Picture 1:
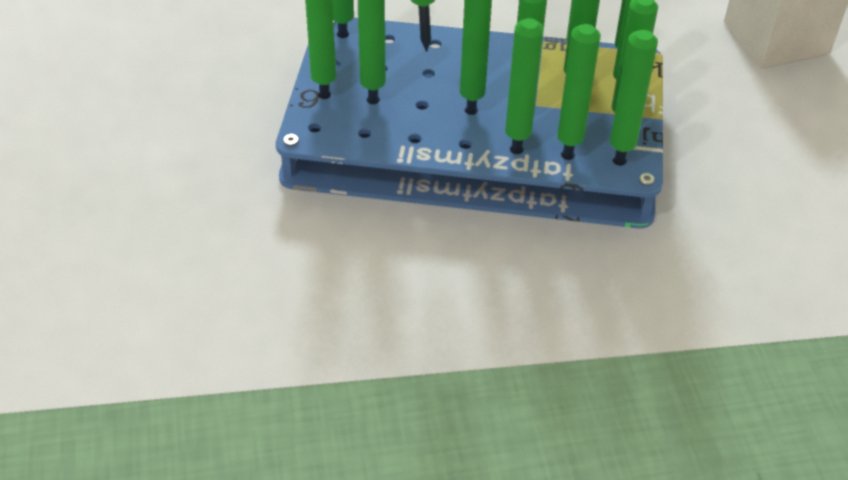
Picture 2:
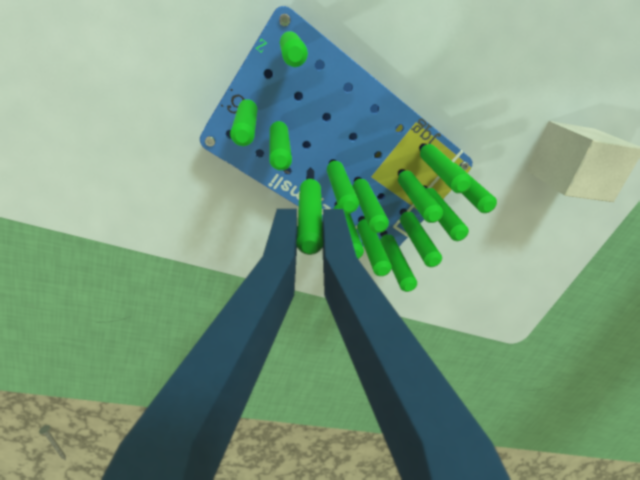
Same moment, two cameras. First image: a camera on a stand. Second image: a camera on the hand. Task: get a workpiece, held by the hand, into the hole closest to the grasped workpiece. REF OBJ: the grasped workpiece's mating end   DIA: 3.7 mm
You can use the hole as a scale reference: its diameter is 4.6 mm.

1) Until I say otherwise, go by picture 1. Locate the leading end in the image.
(426, 51)
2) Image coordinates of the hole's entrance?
(422, 105)
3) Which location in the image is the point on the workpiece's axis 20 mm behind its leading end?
(423, 5)
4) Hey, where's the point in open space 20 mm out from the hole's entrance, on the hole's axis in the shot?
(423, 60)
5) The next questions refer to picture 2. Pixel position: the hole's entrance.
(306, 145)
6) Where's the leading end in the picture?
(310, 167)
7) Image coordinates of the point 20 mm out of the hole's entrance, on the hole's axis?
(309, 157)
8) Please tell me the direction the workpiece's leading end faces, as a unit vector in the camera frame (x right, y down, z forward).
[-0.02, -0.53, 0.85]
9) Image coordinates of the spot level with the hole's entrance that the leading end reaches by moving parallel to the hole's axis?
(306, 150)
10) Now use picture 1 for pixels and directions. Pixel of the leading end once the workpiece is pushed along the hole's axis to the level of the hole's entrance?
(425, 109)
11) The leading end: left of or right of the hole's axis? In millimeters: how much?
right, 1.1 mm
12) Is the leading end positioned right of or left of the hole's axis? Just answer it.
right
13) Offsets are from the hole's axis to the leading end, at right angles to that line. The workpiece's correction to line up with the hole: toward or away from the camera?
Away
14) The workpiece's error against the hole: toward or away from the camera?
Toward
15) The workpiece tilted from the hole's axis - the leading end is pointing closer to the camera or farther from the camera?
farther
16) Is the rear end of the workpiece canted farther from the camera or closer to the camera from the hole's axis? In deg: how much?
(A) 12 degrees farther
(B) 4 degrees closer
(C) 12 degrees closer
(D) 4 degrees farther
B
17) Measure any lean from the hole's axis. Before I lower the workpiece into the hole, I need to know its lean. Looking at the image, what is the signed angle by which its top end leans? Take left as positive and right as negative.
4°
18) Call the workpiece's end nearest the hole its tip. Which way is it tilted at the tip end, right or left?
right
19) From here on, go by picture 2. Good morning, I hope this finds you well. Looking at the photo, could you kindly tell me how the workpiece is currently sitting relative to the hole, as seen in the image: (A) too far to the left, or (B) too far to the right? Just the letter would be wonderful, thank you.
A
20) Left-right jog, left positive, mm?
-0.8 mm
